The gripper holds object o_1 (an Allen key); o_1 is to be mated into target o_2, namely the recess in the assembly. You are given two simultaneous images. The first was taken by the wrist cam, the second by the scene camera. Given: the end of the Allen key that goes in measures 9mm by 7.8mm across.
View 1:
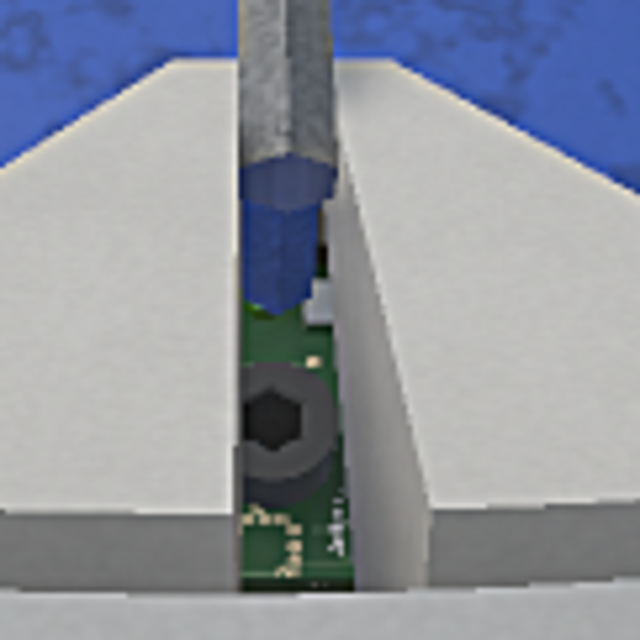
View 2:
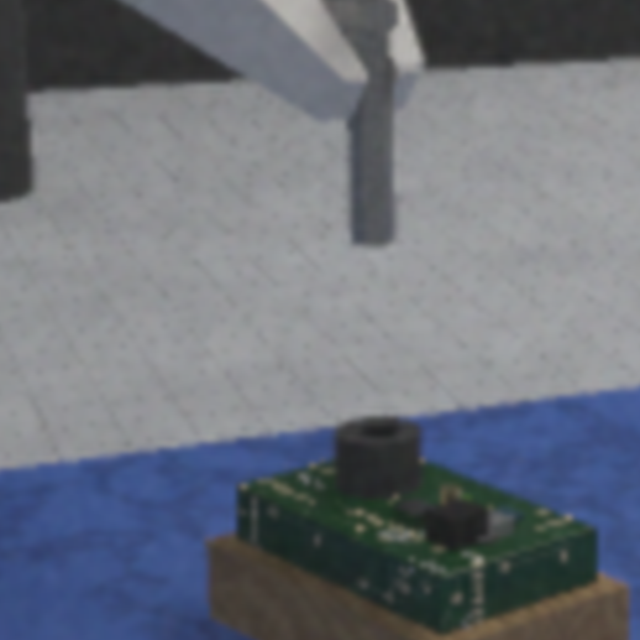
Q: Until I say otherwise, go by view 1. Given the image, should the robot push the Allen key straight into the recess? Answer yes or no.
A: Yes. It's lined up and straight, so slide it straight in.
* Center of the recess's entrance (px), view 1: [272, 419]
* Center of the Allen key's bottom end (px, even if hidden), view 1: [276, 282]
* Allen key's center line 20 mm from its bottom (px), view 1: [279, 188]
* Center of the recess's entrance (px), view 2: [377, 430]
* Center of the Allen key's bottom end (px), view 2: [373, 243]
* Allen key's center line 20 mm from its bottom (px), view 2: [370, 145]
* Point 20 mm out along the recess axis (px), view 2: [375, 337]
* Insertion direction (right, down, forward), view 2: [-0.01, 0.96, 0.29]
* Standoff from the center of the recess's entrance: 39.7 mm
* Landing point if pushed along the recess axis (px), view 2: [377, 430]
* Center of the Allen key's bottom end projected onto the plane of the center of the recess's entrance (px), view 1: [272, 419]
